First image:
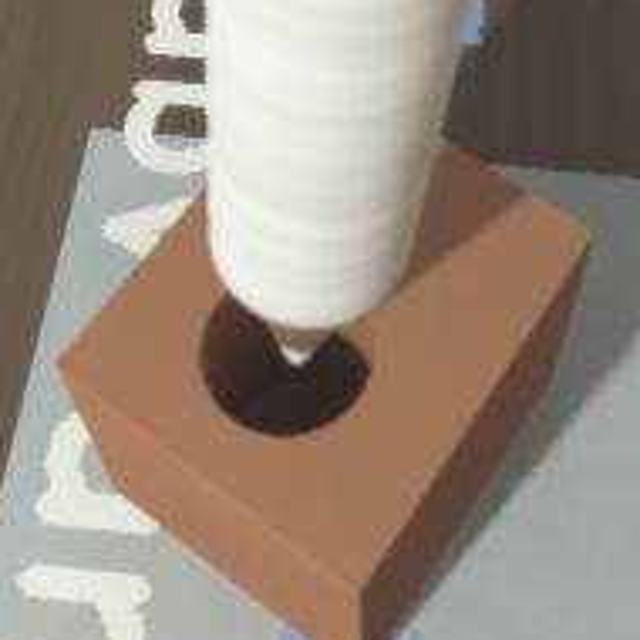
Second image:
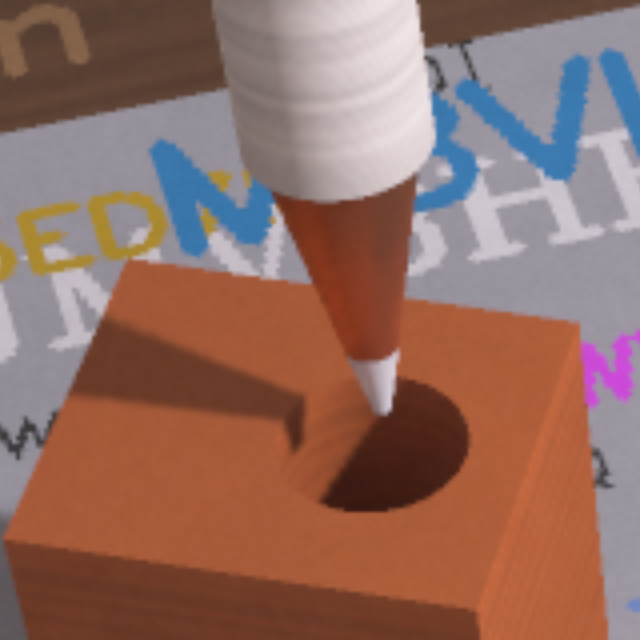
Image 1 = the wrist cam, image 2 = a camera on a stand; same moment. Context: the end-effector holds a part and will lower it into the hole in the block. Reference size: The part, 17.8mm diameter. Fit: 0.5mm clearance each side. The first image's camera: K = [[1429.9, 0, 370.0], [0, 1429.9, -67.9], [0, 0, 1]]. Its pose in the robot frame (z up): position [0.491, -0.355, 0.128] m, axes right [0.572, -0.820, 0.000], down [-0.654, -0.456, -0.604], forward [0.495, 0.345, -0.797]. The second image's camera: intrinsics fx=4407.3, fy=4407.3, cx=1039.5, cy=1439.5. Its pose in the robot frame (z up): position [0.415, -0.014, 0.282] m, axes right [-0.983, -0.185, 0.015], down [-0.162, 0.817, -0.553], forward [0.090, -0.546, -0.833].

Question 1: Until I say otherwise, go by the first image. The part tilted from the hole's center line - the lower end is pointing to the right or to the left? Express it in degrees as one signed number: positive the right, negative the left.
-5
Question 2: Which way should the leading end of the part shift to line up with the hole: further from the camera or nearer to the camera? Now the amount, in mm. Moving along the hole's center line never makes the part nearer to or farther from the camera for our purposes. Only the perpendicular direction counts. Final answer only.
further, 1.9 mm
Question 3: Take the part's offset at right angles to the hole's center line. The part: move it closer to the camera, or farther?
Farther
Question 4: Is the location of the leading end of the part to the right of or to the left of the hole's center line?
right
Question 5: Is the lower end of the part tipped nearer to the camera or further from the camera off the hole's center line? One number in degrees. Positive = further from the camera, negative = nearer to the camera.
+1
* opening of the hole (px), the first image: [287, 348]
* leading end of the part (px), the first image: [297, 355]
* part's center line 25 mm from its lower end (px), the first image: [308, 256]
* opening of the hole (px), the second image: [372, 443]
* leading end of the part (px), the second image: [381, 408]
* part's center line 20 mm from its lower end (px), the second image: [353, 237]
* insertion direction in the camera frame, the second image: [-0.02, 0.55, 0.83]
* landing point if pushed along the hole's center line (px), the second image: [384, 430]
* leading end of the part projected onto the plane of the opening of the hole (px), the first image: [298, 364]
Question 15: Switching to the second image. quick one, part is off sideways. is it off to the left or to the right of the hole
to the right
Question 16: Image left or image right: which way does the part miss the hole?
Image right
